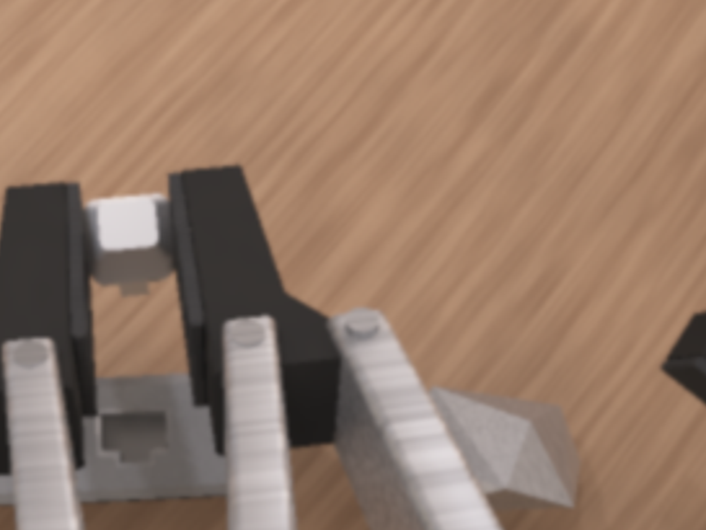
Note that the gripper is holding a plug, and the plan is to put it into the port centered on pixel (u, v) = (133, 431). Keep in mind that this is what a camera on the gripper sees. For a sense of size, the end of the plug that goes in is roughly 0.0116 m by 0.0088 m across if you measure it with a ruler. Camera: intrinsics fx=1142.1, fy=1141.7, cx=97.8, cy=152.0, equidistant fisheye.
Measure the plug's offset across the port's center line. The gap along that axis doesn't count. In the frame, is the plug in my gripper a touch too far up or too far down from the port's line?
up
